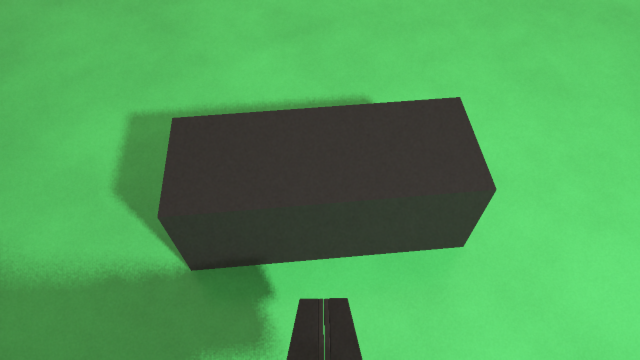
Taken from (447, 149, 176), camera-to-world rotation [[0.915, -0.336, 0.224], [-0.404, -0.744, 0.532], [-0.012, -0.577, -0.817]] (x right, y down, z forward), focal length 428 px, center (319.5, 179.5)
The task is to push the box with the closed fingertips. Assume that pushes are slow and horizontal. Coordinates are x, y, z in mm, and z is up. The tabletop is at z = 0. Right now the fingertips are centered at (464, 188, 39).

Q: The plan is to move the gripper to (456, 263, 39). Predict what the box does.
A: It slides, and turns clockwise by about 30° (seen from above).

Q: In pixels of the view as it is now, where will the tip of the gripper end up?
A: (230, 157)

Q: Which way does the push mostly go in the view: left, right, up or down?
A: up
